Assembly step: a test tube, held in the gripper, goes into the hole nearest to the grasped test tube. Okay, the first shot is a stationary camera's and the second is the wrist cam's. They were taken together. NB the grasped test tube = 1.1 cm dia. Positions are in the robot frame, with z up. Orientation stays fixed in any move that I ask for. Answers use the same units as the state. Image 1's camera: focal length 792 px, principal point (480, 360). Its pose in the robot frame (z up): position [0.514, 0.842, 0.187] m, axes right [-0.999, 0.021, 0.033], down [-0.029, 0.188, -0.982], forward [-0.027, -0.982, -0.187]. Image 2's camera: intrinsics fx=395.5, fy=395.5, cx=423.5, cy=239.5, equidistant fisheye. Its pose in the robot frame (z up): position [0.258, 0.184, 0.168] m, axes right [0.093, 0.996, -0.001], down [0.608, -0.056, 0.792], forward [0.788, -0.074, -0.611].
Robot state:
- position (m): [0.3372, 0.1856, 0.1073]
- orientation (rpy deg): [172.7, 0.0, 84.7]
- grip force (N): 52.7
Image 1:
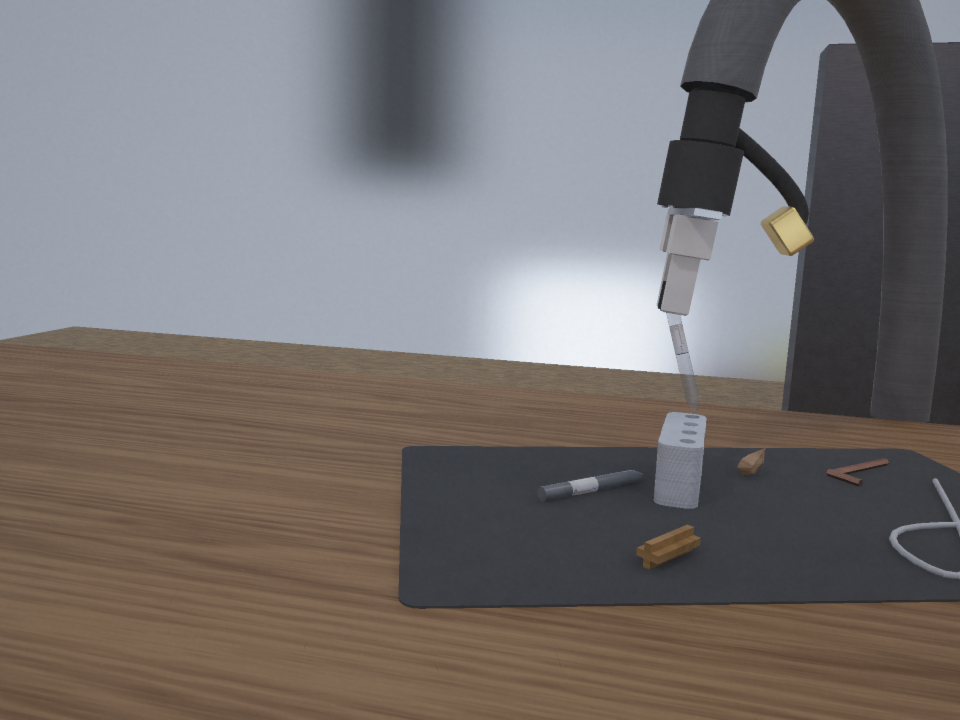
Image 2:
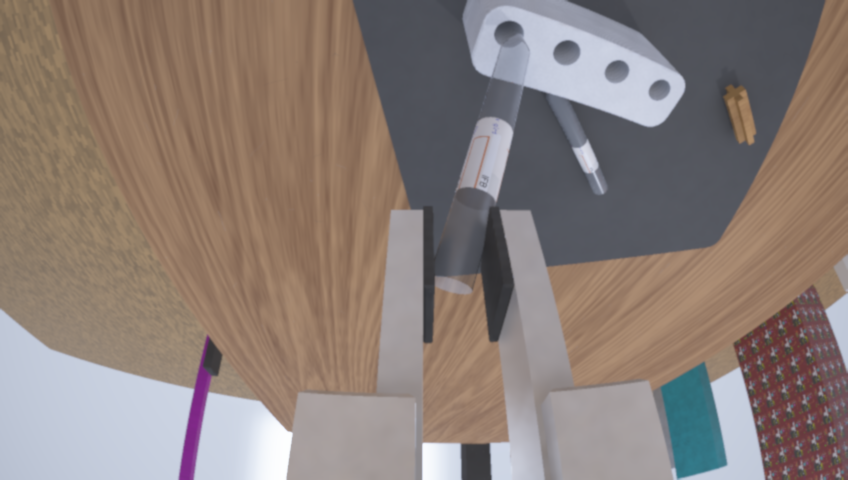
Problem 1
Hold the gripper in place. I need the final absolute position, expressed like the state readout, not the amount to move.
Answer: [0.3372, 0.1856, 0.1073]
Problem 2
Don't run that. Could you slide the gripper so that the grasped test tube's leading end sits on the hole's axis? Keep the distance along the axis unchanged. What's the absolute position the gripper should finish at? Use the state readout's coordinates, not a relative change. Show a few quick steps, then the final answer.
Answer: Now at [0.3372, 0.1856, 0.1073]
Move by [0.0012, -0.0028, 0.0000]
x: 0.3372 + 0.0012 = 0.3384
y: 0.1856 - 0.0028 = 0.1828
z: 0.1073 + 0.0000 = 0.1073
=> [0.3384, 0.1828, 0.1073]
